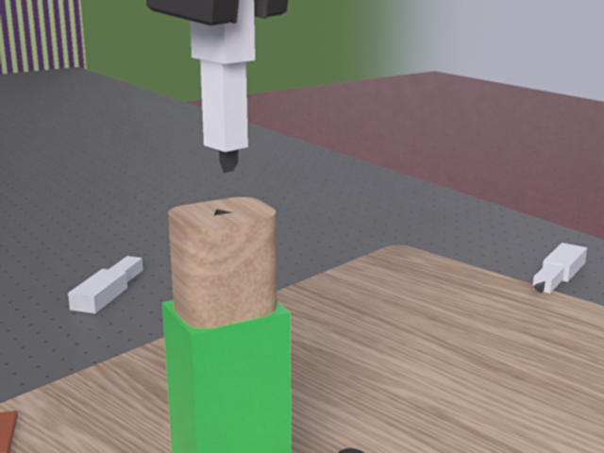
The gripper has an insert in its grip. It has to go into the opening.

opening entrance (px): (221, 212)
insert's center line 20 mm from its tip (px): (224, 100)
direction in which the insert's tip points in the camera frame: [0.00, 0.94, 0.33]
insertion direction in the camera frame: [0.00, 0.94, 0.33]
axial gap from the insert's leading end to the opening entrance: 11.0 mm
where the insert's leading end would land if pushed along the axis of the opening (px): (227, 208)
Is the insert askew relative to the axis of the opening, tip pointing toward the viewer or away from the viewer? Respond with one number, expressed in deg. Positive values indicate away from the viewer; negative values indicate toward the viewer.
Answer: 0.0
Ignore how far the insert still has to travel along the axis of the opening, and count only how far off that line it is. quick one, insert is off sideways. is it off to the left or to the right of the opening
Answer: to the right
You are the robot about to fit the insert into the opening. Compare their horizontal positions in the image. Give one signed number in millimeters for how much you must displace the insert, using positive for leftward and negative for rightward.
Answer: +1.8 mm
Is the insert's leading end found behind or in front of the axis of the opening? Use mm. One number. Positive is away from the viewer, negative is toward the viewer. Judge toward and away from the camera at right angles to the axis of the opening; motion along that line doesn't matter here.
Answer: +3.2
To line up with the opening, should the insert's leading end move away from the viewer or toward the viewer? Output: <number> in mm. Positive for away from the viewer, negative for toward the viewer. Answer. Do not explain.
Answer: -3.2
